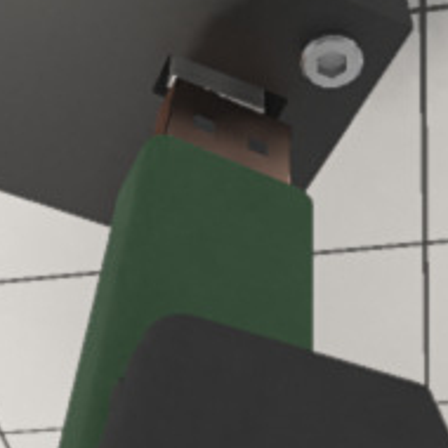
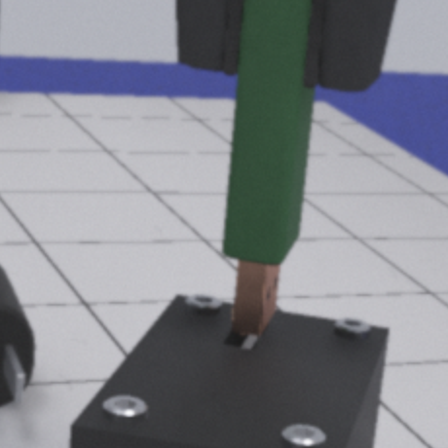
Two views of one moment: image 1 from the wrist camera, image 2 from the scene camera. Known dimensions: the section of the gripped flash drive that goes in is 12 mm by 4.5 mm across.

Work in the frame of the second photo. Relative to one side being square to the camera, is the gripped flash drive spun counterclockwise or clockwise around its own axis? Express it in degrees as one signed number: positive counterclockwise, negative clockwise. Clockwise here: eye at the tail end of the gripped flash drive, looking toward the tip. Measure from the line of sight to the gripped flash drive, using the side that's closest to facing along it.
-10
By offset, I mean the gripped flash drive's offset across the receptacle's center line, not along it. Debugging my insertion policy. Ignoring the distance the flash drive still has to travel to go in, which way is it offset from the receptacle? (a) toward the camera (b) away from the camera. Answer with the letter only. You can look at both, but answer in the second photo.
b
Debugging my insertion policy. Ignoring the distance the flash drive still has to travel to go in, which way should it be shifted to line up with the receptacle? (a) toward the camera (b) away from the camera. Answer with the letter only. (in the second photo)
a
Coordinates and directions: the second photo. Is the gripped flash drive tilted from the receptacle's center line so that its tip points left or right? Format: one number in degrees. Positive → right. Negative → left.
0
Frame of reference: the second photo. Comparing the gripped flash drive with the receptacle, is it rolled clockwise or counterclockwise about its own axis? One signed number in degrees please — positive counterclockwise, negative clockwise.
-1
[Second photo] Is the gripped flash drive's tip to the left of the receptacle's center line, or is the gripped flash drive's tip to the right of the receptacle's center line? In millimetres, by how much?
1.0 mm right
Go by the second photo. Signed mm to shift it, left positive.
1.0 mm
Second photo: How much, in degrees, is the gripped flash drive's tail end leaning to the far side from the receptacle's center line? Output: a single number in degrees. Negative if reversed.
-3
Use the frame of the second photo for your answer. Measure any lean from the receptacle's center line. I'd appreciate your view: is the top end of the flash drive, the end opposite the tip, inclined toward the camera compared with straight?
Yes
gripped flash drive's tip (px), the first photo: (225, 117)
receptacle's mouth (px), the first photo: (220, 96)
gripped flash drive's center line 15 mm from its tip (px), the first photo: (212, 221)
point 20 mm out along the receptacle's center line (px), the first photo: (213, 239)
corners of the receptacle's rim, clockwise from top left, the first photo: (169, 52), (289, 99), (267, 136), (150, 92)
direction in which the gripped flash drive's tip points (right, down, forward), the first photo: [0.08, -0.67, 0.74]
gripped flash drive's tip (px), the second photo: (254, 320)
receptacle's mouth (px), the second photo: (246, 333)
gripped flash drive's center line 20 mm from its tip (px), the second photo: (266, 196)
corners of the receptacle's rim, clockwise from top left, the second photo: (239, 318), (269, 323), (253, 349), (221, 344)
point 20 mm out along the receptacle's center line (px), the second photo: (259, 207)
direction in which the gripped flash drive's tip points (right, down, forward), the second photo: [-0.13, 0.92, 0.37]
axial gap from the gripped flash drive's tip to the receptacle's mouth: 1.9 mm
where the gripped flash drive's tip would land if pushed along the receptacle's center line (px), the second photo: (252, 332)
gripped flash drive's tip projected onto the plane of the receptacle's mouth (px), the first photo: (225, 105)
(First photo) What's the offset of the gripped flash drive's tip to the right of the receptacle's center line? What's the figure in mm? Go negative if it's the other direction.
+0.6
